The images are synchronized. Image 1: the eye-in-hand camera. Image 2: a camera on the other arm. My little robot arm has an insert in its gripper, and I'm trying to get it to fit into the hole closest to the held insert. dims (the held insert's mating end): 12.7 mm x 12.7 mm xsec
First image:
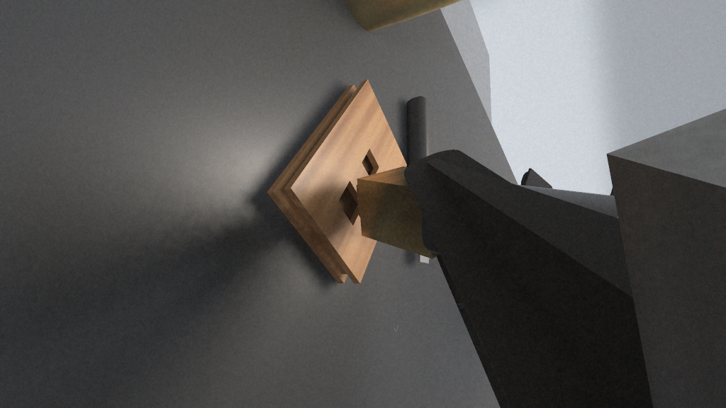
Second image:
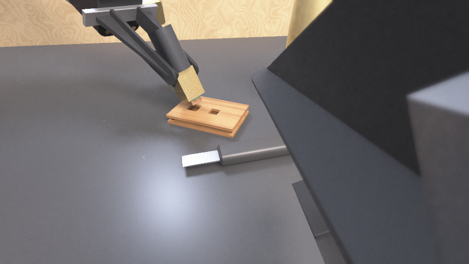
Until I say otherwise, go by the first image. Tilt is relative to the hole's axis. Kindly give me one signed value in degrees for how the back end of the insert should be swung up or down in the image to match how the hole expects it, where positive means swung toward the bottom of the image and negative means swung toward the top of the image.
-14°
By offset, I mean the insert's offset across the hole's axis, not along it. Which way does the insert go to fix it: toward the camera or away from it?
Toward the camera, 2.0 mm.
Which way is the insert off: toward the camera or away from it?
Away from the camera, 2.0 mm.
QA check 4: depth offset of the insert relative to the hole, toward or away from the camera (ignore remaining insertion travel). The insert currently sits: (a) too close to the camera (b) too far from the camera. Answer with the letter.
b
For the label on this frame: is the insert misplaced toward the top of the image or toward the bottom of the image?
Top
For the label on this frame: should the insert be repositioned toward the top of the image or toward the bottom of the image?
Bottom
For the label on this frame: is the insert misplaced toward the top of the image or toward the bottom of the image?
Top
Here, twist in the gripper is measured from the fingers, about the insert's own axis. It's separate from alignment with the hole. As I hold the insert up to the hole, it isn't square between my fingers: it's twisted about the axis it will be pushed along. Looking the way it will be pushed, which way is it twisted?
Clockwise
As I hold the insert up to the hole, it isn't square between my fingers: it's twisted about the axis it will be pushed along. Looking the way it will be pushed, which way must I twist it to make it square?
Counterclockwise
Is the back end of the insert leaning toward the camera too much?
Yes
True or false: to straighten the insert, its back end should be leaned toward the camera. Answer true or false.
false
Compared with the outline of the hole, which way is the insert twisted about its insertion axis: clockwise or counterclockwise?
It's twisted clockwise.
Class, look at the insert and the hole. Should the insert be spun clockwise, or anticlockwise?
anticlockwise
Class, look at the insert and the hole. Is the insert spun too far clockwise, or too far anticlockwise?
clockwise
